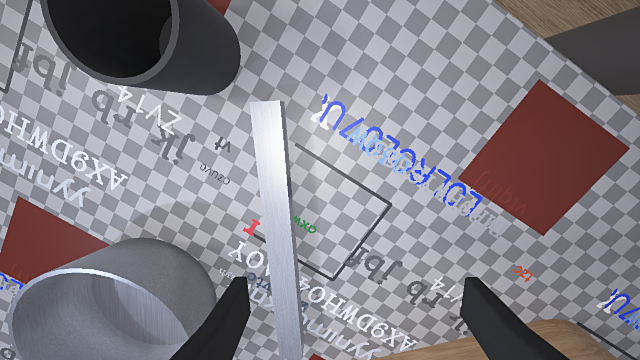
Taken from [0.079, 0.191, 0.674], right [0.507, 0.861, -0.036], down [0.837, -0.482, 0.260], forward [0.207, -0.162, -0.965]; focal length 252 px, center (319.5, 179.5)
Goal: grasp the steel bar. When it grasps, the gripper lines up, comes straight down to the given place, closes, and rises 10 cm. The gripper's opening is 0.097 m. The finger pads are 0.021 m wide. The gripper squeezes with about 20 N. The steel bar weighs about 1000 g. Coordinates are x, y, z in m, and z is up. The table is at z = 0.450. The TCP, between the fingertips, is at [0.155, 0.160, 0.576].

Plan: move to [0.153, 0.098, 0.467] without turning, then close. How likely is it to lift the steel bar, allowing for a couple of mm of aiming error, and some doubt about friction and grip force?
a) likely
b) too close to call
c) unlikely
a

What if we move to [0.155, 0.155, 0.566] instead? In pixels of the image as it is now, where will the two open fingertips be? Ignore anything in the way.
[246, 285] and [441, 286]

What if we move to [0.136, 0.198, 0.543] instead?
[304, 199] and [485, 197]
